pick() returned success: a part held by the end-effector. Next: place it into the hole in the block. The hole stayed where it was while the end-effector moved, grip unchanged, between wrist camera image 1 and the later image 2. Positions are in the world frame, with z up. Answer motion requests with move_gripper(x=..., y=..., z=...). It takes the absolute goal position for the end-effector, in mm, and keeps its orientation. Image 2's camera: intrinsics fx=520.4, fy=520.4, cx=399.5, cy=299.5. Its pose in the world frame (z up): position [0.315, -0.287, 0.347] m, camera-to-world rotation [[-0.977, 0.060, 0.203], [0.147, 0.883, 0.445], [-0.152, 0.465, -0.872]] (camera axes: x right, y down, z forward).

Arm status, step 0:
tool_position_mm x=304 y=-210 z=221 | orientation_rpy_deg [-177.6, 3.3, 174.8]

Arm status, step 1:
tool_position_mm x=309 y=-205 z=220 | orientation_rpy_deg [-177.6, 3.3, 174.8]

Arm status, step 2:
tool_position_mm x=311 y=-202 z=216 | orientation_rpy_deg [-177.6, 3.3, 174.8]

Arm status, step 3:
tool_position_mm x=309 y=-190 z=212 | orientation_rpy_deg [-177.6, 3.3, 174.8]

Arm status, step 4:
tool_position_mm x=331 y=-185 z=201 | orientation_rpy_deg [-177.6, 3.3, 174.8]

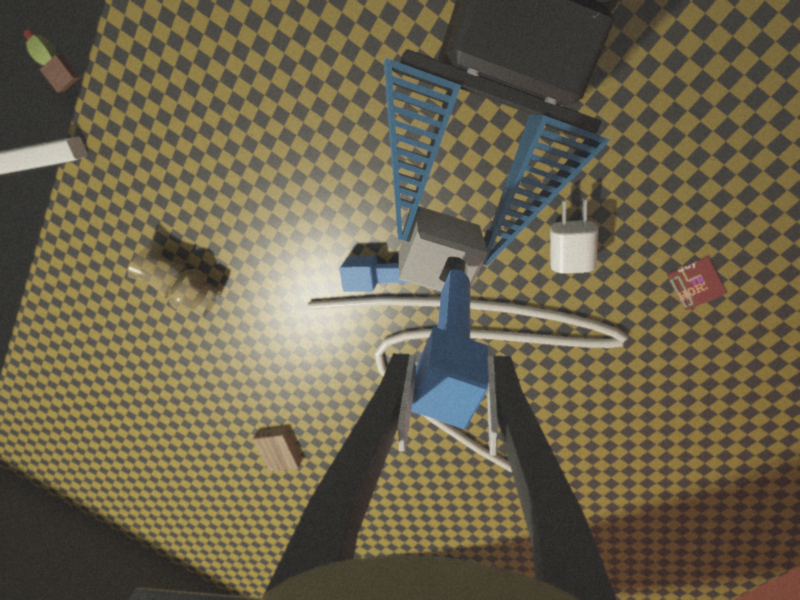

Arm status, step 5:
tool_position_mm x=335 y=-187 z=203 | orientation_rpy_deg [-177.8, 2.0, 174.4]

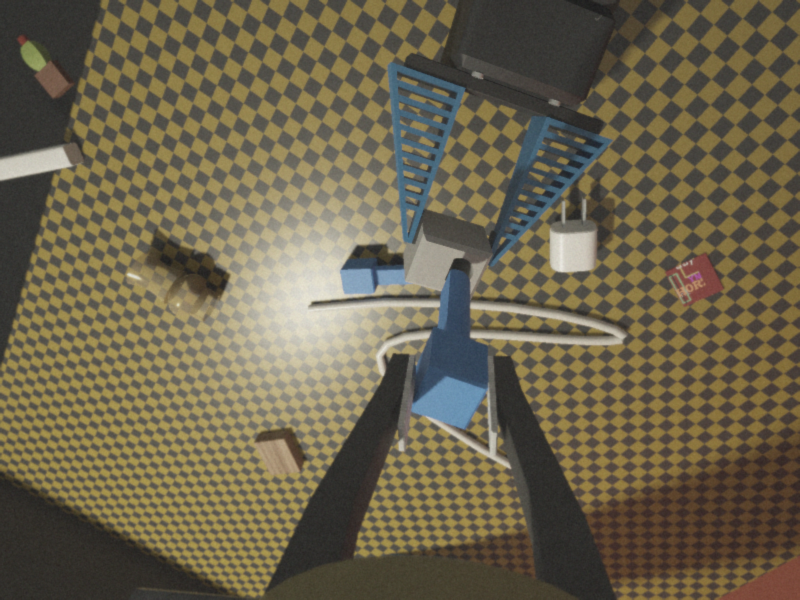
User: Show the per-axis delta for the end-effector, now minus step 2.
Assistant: x=24 y=15 z=-13
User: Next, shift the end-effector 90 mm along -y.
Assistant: move_gripper(x=335, y=-277, z=203)
